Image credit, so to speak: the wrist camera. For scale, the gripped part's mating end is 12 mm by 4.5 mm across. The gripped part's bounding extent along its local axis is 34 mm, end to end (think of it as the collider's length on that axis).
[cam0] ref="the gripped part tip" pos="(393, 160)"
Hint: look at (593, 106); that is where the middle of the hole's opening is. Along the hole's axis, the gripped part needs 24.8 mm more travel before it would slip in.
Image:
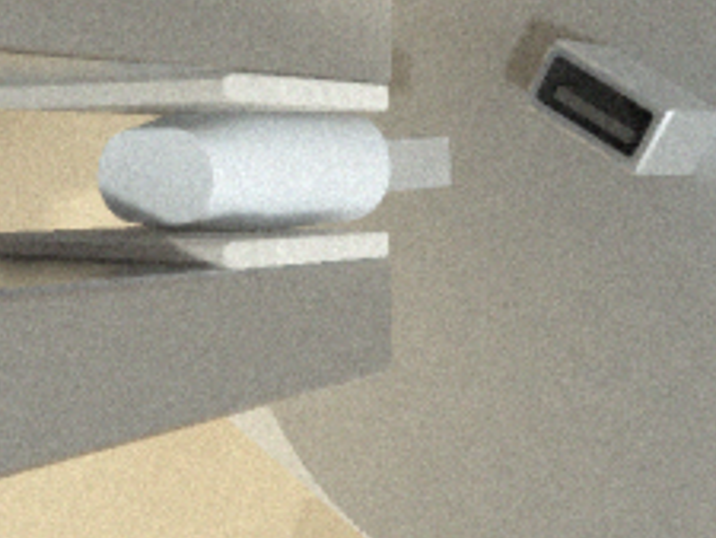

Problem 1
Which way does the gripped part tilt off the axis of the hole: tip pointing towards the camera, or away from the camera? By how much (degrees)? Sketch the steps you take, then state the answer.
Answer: Tip at (393, 160)
30 mm back along its center line: (187, 174)
If it were straight, that would be at (180, 159)
The difference has a component of 7.5 px towards the camera
At about 10.24 px/mm, that's 7.5 / 10.24 = 0.7 mm
Its tail end leans asin(0.7 / 30) = 1° that way, so its tip points away from the camera
Answer: Away, 1 degree
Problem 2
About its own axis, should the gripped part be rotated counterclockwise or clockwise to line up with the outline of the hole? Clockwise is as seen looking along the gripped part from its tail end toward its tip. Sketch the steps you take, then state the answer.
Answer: Across its tip, its midline runs from (393, 136) to (394, 185)
Matched to the hole, that would run from (404, 139) to (383, 181)
So it's rolled about 31° counterclockwise
Answer: Clockwise
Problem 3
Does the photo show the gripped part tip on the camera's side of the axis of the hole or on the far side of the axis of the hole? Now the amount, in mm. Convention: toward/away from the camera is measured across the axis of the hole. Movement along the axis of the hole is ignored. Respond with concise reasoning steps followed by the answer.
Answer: Tip at (393, 160), hole at (593, 106)
Gap along the axis ≈ 24.8 mm
Pushed straight in, it lands at (520, 161)
Its miss has a component of 70.9 px away from the camera
Scale that way ≈ 8.72 px/mm
Offset = 70.9 / 8.72 = 8.1 mm
Answer: Far side, 8.1 mm
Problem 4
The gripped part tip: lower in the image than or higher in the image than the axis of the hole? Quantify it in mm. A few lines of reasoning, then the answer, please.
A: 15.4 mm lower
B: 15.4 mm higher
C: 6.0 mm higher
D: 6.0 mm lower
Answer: Tip at (393, 160), hole at (593, 106)
Gap along the axis ≈ 24.8 mm
Pushed straight in, it lands at (520, 161)
Its miss has a component of 58.2 px down in the image
Scale that way ≈ 9.69 px/mm
Offset = 58.2 / 9.69 = 6.0 mm
Answer: D
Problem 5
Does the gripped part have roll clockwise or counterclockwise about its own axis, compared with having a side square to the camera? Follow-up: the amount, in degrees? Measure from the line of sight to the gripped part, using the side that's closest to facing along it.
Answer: Clockwise, 3 degrees
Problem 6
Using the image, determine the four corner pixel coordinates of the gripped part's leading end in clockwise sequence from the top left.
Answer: (338, 137), (450, 135), (451, 185), (339, 185)
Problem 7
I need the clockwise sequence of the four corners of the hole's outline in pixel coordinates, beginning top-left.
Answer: (556, 53), (656, 114), (631, 160), (533, 97)
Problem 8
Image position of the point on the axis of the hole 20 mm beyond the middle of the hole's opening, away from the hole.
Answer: (499, 98)
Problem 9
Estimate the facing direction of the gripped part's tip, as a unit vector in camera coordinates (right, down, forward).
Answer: [0.53, -0.04, 0.85]
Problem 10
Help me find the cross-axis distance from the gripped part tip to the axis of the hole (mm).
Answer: 10.1 mm
